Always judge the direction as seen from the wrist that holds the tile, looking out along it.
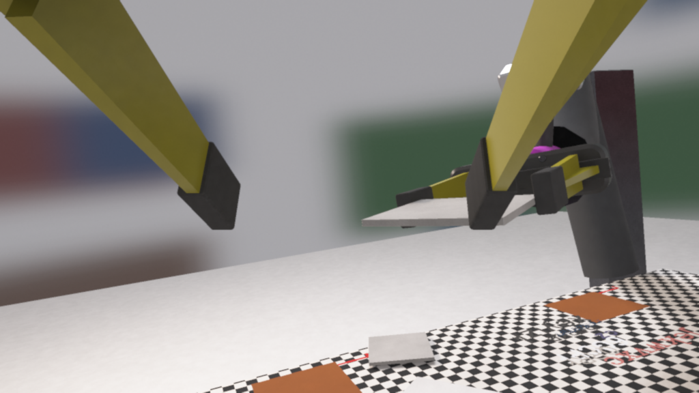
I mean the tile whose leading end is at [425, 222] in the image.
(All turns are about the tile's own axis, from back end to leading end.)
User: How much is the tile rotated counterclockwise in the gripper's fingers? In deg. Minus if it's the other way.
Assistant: 5
